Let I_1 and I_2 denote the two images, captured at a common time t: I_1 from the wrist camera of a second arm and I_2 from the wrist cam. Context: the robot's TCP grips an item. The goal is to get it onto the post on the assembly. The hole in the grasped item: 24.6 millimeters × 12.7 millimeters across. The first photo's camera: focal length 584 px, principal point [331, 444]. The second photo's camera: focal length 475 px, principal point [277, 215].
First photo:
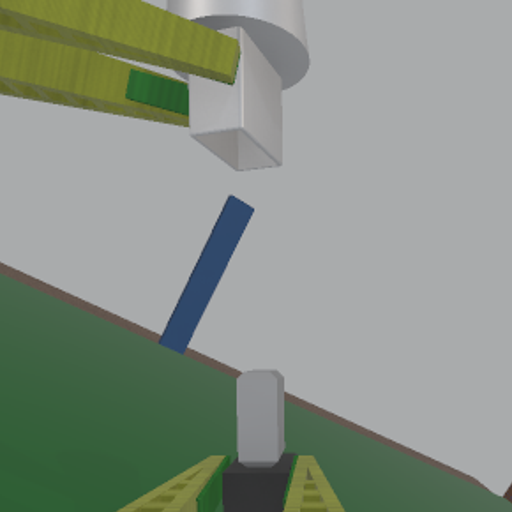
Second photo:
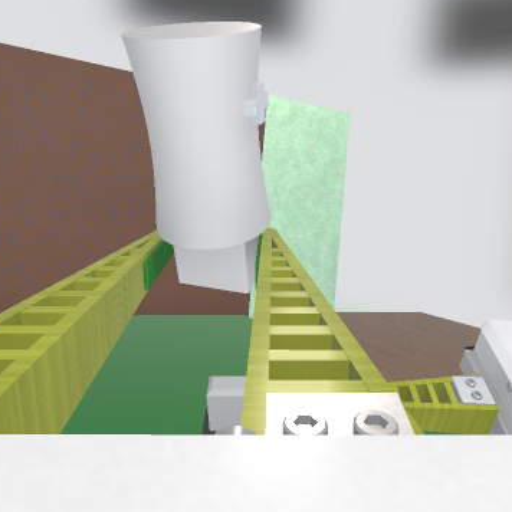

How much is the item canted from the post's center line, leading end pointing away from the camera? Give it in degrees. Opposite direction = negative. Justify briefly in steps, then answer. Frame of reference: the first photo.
If it were straight, the item would be seen about 108° from end-on
It's seen about 111° from end-on
Its tail end leans 111 - 108 = 3° farther from the camera, so its leading end points closer to the camera
Answer: -3
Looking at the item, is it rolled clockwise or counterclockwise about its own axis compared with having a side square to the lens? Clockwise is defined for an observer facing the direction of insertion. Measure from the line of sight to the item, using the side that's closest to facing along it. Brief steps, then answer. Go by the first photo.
Across its leading end, its midline runs from [214, 155] to [264, 148]
Square to the camera, that would run from [210, 150] to [267, 153]
So it's rolled about 26° clockwise
Answer: clockwise
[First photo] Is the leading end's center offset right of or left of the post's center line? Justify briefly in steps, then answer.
Leading end at [238, 151], post at [261, 370]
Gap along the axis ≈ 59.6 mm
Pushed straight on, it lands at [243, 370]
Its miss has a component of 17.6 px left
Scale that way ≈ 3.51 px/mm
Offset = 17.6 / 3.51 = 5.0 mm
Answer: left
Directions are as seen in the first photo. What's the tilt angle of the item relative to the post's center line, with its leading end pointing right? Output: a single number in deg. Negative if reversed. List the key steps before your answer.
Leading end at [238, 151]
30 mm back along its center line: [237, 35]
If it were straight, that would be at [236, 32]
The difference has a component of 0.7 px right
At about 3.79 px/mm, that's 0.7 / 3.79 = 0.2 mm
Its tail end leans asin(0.2 / 30) = 0° that way
Answer: 0
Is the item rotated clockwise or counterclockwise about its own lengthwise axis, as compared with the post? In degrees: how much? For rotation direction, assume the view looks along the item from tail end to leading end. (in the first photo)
18° clockwise
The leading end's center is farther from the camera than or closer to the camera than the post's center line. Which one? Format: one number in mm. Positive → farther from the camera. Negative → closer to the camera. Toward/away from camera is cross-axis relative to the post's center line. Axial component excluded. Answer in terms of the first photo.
2.8
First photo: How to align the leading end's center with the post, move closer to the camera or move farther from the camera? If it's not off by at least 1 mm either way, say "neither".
closer
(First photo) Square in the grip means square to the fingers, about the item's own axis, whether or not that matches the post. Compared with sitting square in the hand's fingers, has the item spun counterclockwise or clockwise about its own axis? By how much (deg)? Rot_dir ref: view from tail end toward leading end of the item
18° clockwise
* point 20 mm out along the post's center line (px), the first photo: [260, 299]
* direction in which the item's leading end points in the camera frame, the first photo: [0.00, 0.99, 0.10]
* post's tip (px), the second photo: [234, 382]
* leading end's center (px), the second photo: [221, 276]
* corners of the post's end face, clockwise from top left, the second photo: [213, 376], [255, 376], [255, 388], [211, 388]
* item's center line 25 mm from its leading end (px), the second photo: [214, 216]
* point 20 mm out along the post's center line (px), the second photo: [232, 347]
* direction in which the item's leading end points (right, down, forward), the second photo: [0.04, 0.88, 0.47]
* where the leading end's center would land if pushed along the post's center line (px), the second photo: [228, 392]
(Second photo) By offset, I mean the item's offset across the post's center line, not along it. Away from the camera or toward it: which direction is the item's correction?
Away from the camera.
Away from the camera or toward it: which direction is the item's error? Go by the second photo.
Toward the camera.
